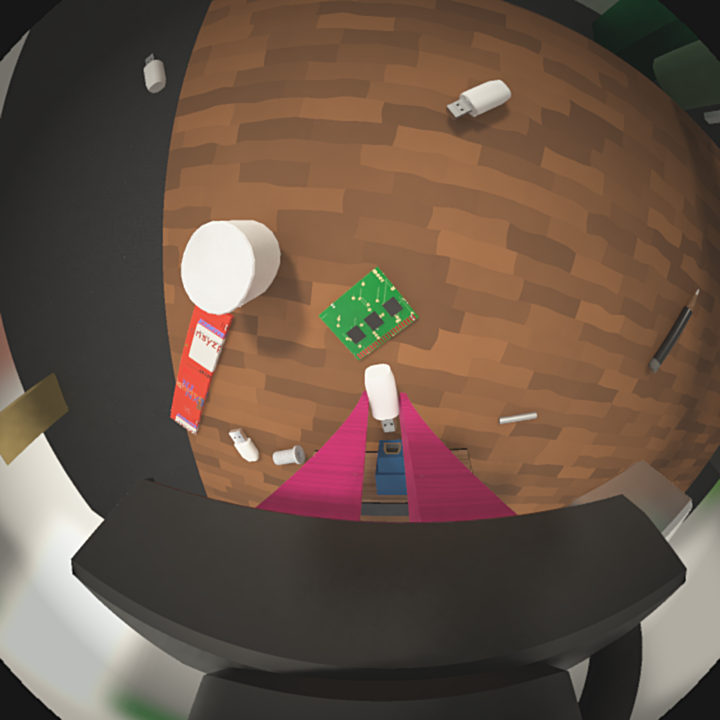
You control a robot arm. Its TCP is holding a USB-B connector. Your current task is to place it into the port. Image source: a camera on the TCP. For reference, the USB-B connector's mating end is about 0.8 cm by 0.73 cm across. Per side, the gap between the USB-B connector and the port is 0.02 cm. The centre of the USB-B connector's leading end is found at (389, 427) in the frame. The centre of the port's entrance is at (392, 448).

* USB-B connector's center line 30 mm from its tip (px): (380, 384)
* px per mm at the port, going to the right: 1.7
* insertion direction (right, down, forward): [0.10, 0.90, 0.43]
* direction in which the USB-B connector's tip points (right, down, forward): [0.21, 0.84, 0.49]
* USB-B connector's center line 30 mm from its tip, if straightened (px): (386, 381)
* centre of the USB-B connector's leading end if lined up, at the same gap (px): (391, 424)
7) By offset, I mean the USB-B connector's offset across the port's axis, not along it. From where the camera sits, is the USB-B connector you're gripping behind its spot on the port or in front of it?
In front
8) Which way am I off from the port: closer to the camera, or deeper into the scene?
Closer to the camera.
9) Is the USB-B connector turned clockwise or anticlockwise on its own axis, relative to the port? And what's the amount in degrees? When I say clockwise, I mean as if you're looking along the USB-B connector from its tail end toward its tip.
anticlockwise, 4°
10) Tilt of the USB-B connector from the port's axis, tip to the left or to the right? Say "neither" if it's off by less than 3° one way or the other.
right
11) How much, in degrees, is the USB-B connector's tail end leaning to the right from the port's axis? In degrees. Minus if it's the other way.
-6
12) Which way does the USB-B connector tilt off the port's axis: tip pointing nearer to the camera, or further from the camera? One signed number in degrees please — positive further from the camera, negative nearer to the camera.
5
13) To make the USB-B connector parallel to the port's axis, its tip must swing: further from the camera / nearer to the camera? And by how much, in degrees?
nearer, 5°
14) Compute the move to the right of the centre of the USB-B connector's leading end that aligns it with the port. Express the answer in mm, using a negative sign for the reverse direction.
1
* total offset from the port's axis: 3 mm
